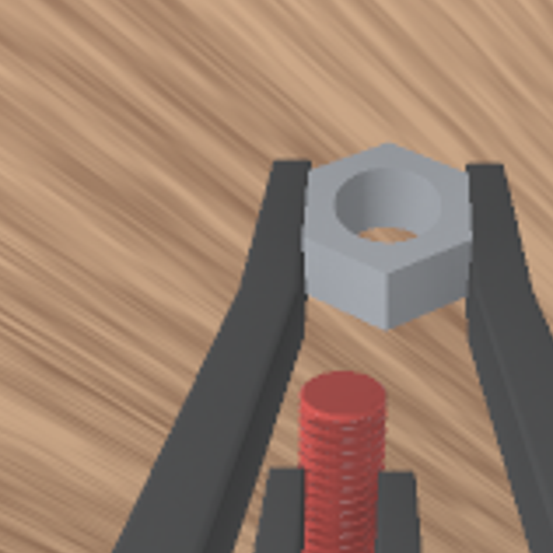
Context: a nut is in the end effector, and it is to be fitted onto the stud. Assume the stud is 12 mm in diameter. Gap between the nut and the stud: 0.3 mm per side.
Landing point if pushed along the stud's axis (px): (380, 395)
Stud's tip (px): (343, 392)
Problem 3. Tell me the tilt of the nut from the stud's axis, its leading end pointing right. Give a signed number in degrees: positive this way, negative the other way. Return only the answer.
1.7
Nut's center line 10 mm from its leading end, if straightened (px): (390, 188)
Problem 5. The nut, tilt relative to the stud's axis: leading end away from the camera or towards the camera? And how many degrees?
21.7 degrees away
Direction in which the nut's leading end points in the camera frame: [-0.02, 0.69, 0.73]
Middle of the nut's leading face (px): (387, 263)
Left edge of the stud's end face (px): (299, 390)
